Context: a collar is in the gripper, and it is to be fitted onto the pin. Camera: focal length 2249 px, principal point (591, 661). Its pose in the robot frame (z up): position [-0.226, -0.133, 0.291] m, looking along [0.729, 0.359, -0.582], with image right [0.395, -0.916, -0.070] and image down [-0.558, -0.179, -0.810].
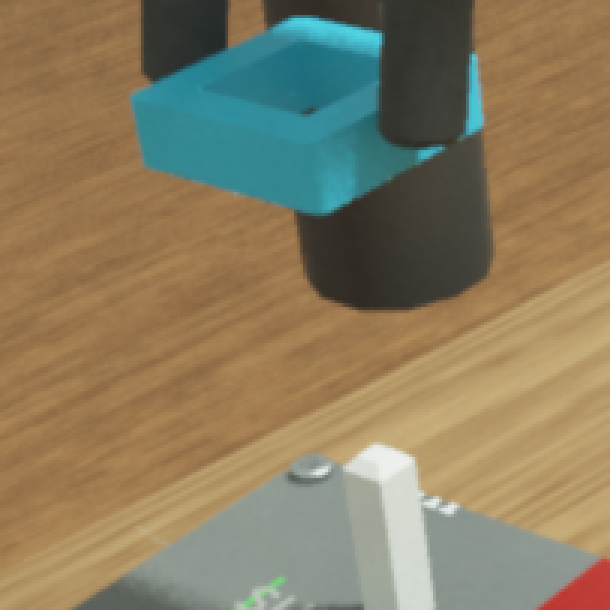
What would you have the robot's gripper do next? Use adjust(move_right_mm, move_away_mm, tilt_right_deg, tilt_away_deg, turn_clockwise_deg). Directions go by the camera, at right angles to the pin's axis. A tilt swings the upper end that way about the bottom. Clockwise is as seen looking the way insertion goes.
adjust(2.1, 0.9, 0, 0, 0)
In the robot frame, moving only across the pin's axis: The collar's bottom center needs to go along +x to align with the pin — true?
Yes
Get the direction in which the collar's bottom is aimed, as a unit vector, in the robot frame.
[0.00, 0.00, -1.00]
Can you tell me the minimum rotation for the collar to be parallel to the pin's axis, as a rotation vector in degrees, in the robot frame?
[0, 0, 0]
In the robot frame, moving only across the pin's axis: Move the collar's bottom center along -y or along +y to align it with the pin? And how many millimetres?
-y, 1 mm
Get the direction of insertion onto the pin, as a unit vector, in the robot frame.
[0.00, 0.00, -1.00]
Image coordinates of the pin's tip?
(376, 453)
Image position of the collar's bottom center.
(314, 146)
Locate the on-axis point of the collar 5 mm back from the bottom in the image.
(308, 106)
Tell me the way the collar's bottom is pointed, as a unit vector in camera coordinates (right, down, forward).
[0.07, 0.81, 0.58]
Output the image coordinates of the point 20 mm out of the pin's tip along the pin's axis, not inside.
(356, 316)
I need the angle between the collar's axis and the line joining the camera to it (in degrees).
67.8 degrees
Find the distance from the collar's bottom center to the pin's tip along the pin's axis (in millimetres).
43 mm
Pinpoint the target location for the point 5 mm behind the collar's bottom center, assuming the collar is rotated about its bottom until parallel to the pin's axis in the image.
(308, 106)
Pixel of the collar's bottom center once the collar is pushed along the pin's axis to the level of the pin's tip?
(361, 458)
